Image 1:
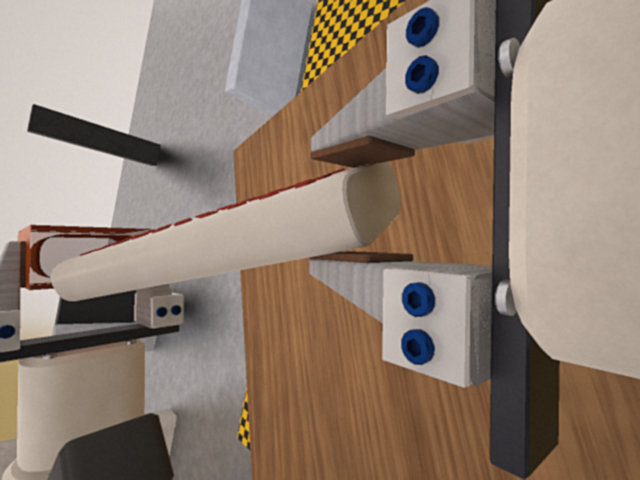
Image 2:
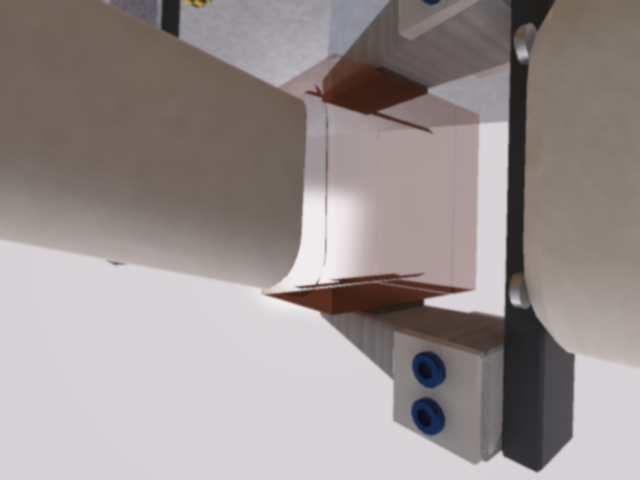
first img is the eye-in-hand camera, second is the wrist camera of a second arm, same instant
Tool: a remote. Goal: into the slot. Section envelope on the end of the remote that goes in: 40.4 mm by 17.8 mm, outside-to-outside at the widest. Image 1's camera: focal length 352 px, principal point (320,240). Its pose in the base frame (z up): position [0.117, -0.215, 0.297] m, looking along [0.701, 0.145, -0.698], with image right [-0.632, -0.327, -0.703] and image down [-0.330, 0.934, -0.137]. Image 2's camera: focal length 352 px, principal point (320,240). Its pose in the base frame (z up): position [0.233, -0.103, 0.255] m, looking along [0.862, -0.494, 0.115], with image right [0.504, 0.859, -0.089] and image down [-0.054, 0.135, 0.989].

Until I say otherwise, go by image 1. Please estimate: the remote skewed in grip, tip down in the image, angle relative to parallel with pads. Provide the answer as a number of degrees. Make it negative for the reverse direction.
11
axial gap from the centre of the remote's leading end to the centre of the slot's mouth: 5.8 mm
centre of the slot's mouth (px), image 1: (98,256)

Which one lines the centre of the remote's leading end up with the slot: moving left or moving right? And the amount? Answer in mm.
right, 0.5 mm
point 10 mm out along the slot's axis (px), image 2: (251,187)
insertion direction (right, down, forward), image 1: [-0.71, 0.04, 0.71]
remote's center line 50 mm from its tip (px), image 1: (167,251)
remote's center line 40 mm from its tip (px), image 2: (39,105)
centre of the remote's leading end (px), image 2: (283,189)

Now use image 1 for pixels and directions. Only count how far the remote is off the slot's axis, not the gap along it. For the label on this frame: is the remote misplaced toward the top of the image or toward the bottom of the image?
Bottom
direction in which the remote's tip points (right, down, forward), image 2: [0.84, 0.24, 0.48]

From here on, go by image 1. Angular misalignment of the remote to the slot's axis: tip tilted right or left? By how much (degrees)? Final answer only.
left, 14°

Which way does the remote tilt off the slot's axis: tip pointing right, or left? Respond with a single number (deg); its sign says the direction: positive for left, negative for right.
14
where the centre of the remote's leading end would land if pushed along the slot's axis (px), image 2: (307,192)
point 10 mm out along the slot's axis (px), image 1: (104,256)
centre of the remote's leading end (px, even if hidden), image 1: (100,269)
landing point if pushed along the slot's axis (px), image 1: (96,269)
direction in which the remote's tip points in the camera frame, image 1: [-0.84, 0.18, 0.51]

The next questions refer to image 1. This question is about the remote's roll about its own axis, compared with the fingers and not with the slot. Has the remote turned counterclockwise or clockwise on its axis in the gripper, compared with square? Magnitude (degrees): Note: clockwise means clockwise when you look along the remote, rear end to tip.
counterclockwise, 19°

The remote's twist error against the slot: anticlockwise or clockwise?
The twist error is anticlockwise.

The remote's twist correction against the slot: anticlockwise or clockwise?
The twist correction is clockwise.

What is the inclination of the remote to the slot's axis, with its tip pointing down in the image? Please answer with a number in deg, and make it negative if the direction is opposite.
9

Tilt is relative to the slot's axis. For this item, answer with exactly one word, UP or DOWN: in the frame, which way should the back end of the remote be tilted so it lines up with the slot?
DOWN
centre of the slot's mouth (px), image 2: (291,191)

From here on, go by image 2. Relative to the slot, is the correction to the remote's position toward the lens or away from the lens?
Away from the lens

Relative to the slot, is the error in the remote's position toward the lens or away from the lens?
Toward the lens

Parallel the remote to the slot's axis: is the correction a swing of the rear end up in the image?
no

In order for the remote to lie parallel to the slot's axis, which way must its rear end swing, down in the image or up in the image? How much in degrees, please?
down, 12°
